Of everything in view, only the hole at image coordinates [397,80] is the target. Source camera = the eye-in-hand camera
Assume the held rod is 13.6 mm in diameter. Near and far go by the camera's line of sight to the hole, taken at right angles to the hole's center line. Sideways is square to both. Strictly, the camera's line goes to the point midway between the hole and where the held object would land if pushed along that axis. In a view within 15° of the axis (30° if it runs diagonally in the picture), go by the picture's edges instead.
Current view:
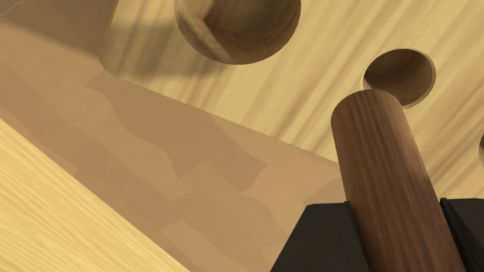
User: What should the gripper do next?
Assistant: Swing the held rod's back end 2 degrees closer to the camera, pivoting on its leading end. Move the held rod 8.7 mm right and 13.6 mm farther from the camera. Then guide it straight in.

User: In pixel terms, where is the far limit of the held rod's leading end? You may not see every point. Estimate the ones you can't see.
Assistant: (376, 143)

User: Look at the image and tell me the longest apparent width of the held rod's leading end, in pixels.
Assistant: 73

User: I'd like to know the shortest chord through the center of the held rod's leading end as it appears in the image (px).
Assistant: 55

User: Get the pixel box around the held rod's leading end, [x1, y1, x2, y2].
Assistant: [330, 89, 402, 146]

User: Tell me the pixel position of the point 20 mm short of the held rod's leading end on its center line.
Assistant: (388, 193)

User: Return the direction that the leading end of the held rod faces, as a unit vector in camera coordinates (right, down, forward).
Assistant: [0.00, -0.63, 0.78]

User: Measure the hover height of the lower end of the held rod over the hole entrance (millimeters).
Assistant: 28.5

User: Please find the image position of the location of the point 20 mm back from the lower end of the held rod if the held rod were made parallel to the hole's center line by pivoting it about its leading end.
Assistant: (387, 190)
